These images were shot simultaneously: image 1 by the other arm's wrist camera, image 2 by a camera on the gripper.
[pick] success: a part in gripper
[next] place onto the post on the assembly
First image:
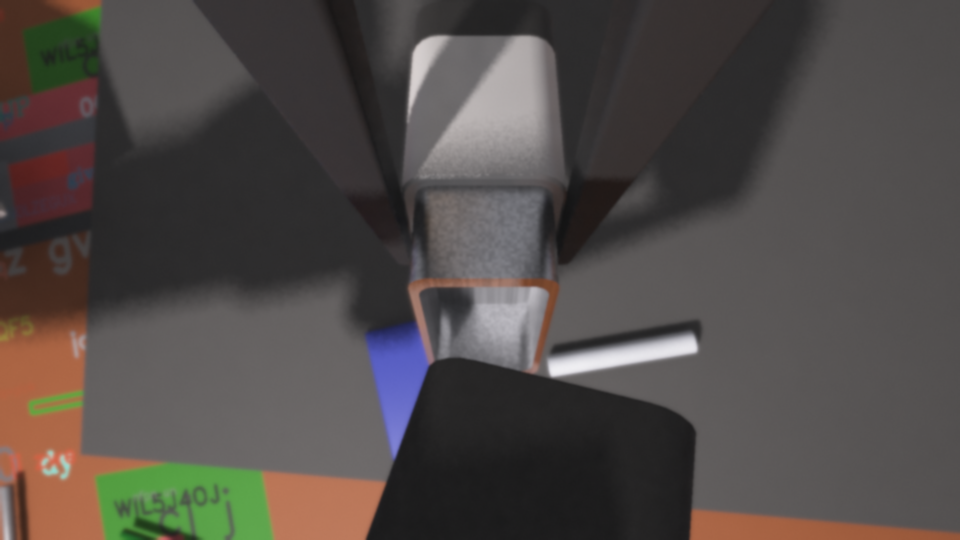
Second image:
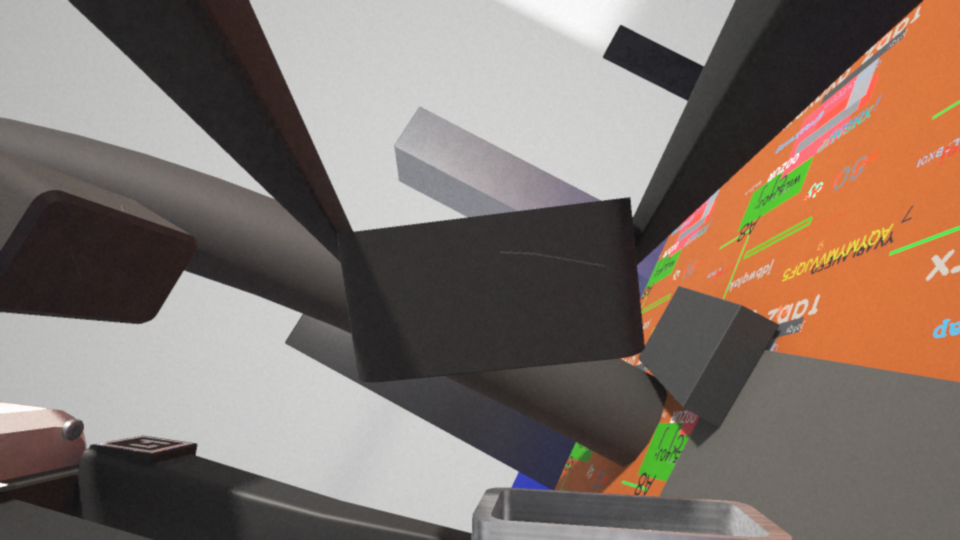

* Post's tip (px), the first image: (483, 336)
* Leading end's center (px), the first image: (543, 461)
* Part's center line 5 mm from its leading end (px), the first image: (535, 497)
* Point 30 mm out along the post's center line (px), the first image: (483, 497)
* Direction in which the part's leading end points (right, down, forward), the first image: [0.27, -0.79, 0.55]
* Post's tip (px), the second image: (619, 510)
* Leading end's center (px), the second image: (501, 350)
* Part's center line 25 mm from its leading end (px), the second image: (486, 229)
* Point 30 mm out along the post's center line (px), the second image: (618, 340)
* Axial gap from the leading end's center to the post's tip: 27.7 mm
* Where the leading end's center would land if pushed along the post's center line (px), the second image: (497, 491)
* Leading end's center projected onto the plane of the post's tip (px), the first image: (534, 285)
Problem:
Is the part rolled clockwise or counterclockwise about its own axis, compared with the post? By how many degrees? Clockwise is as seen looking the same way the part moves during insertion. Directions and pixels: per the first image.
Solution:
Counterclockwise, 2.2 degrees
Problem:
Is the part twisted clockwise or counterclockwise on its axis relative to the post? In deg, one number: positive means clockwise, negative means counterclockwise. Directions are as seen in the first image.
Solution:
-2.2
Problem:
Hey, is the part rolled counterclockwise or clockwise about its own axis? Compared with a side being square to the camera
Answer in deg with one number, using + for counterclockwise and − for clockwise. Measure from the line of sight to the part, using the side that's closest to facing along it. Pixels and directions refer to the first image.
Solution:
-0.1
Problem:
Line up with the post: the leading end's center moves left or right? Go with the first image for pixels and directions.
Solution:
Left
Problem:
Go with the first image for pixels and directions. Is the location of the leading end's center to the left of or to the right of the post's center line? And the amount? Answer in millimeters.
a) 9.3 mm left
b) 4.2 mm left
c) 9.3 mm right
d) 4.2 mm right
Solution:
c
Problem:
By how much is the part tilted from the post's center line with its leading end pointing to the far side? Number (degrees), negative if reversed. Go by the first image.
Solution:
7.6
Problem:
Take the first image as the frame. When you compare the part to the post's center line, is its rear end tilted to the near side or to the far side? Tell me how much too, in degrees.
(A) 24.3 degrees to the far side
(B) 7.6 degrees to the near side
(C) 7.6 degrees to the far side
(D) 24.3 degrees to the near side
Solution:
B
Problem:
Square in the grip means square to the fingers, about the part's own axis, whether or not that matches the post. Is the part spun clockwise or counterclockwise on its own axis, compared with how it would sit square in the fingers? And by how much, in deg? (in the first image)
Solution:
Clockwise, 4.1 degrees
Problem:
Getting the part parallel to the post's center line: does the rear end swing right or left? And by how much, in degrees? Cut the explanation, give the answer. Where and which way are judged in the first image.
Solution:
Right, 15.2 degrees
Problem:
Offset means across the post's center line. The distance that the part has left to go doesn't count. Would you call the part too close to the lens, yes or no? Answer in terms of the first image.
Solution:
Yes
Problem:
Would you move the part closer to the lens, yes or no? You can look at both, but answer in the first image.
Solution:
No
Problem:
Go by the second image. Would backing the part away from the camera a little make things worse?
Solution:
Yes
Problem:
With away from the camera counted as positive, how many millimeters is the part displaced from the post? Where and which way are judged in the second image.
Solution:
8.4 mm
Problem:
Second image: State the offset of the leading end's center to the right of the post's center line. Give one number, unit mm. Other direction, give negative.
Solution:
-22.7
